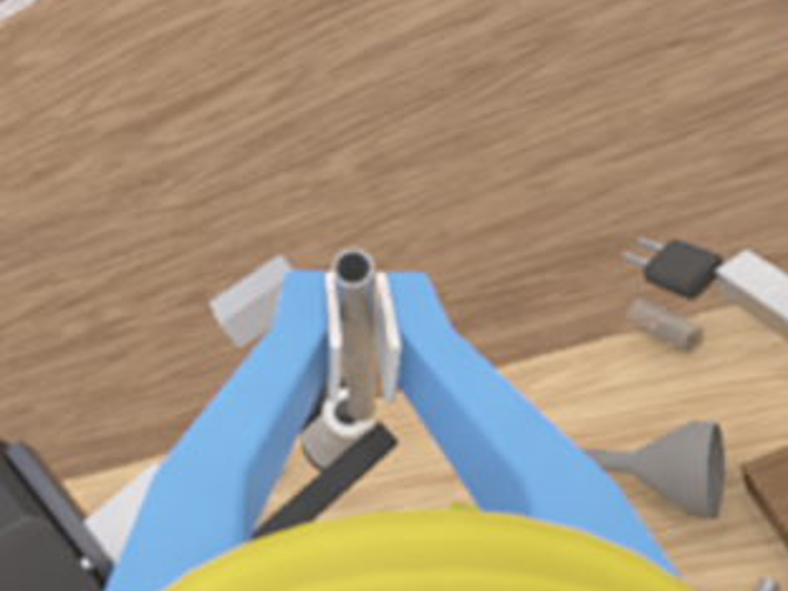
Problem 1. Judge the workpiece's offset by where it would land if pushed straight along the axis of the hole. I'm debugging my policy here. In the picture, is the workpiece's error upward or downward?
Downward
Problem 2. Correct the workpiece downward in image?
No
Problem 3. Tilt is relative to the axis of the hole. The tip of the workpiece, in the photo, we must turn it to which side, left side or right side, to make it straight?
left
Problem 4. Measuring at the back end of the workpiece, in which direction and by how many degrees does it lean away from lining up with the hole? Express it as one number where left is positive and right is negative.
+6°
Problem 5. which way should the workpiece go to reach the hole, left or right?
left
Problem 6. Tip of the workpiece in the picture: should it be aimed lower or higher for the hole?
higher
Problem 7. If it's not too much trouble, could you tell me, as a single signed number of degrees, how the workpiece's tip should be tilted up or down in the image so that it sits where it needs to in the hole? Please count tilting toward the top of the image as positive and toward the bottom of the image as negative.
+6°
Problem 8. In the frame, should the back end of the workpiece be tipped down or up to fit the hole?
down
